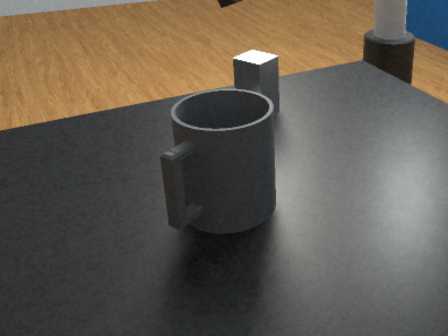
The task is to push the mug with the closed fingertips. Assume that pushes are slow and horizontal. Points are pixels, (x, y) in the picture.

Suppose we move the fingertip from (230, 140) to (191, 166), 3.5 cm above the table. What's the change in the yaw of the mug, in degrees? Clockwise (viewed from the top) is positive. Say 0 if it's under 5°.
-34
